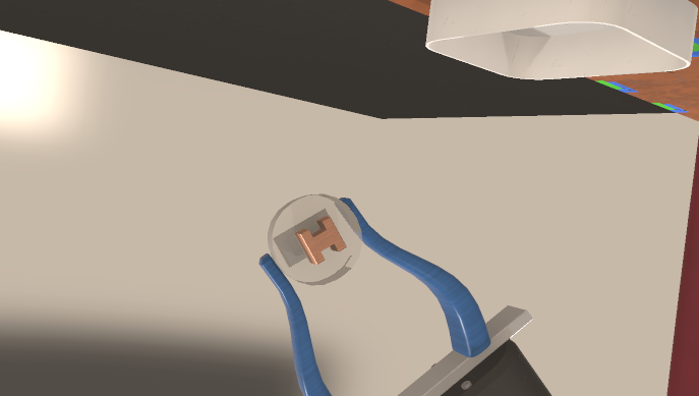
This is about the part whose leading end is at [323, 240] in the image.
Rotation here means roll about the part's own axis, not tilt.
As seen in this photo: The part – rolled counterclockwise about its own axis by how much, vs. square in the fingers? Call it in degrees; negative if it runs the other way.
-7
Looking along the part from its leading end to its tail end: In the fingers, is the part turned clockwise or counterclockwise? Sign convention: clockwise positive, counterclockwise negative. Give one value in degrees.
7
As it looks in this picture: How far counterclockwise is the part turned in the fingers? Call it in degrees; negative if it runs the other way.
-7
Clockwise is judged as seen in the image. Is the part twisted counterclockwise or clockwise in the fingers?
clockwise
